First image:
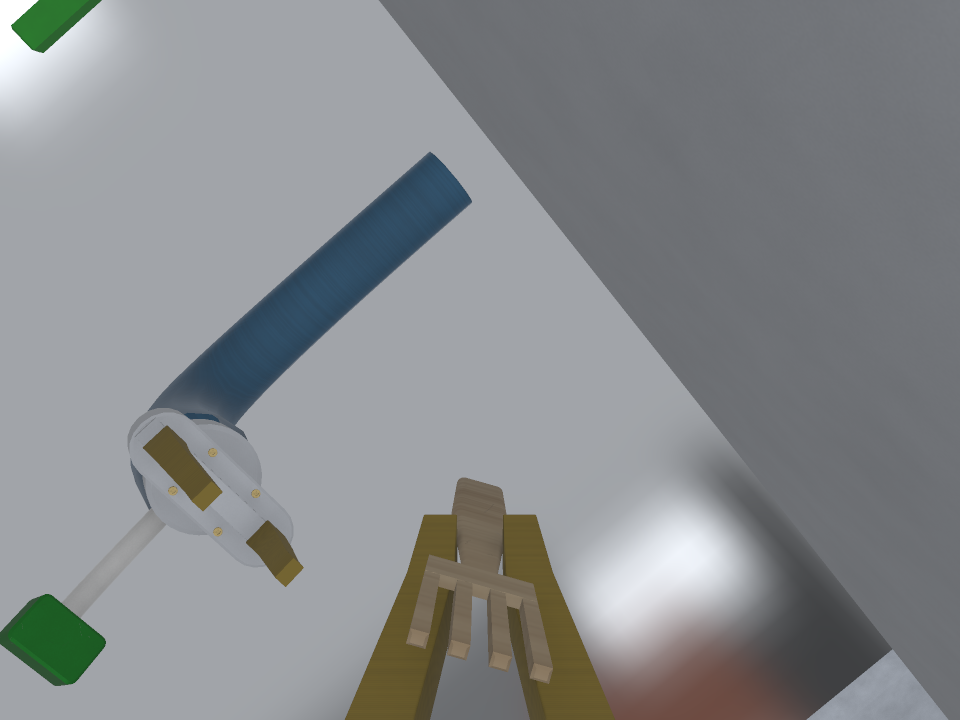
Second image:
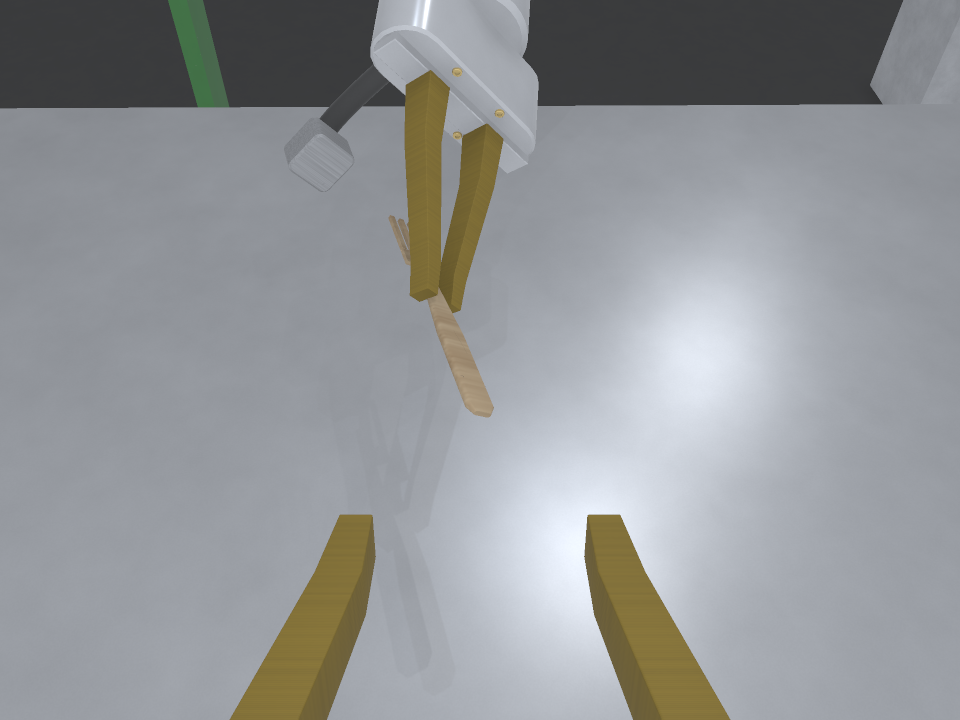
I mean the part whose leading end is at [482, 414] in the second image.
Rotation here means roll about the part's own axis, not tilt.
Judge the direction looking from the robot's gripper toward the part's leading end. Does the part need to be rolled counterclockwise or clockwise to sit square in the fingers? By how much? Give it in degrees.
Counterclockwise, 15.8 degrees
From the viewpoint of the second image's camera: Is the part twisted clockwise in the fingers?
No
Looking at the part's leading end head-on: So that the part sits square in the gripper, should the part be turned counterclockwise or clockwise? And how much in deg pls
Clockwise, 15.8 degrees
